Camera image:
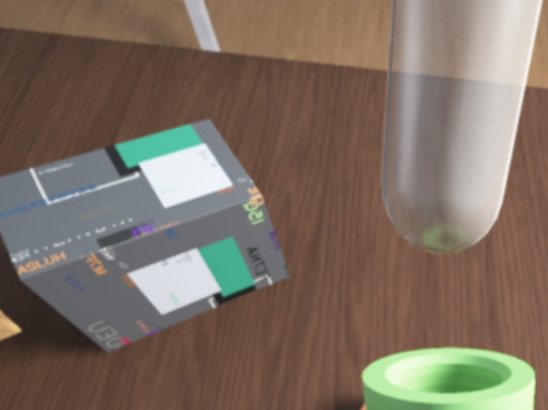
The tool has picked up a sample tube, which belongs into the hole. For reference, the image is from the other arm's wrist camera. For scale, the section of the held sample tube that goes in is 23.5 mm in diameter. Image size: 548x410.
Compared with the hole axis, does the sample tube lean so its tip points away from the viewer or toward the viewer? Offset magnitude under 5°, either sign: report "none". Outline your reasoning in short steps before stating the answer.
If it were straight, the sample tube would be seen about 87° from end-on
It's seen about 77° from end-on
Its rear end leans 87 - 77 = 10° toward the viewer, so its tip points away from the viewer
=> Away
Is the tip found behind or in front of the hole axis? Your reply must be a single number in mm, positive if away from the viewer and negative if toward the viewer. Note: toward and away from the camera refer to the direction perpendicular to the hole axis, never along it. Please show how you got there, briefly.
Tip at x=434, y=250, hole at x=448, y=370
Gap along the axis ≈ 25.1 mm
Pushed straight in, it lands at x=437, y=366
Its miss has a component of 5.0 px away from the viewer
Scale that way ≈ 1.35 px/mm
Offset = 5.0 / 1.35 = 3.7 mm
=> 3.7
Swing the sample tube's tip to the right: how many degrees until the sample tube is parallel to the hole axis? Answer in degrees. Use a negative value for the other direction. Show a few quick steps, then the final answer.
Tip at x=434, y=250
30 mm back along its center line: x=458, y=69
If it were straight, that would be at x=431, y=73
The difference has a component of 26.5 px to the right
At about 5.7 px/mm, that's 26.5 / 5.7 = 4.6 mm
Its rear end leans asin(4.6 / 30) = 9° that way, so its tip points to the left
=> 9
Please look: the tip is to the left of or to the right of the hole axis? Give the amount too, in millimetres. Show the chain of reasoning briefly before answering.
Tip at x=434, y=250, hole at x=448, y=370
Gap along the axis ≈ 25.1 mm
Pushed straight in, it lands at x=437, y=366
Its miss has a component of 11.7 px to the left
Scale that way ≈ 4.39 px/mm
Offset = 11.7 / 4.39 = 2.7 mm
=> 2.7 mm left
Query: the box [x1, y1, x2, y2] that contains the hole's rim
[394, 355, 502, 389]
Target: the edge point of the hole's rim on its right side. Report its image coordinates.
x=502, y=370
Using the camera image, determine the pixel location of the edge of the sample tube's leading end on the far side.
x=435, y=247
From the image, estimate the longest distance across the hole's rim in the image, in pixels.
108
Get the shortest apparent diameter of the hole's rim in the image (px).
34
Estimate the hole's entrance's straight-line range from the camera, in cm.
9.8 cm
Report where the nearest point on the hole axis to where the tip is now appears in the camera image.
x=447, y=251
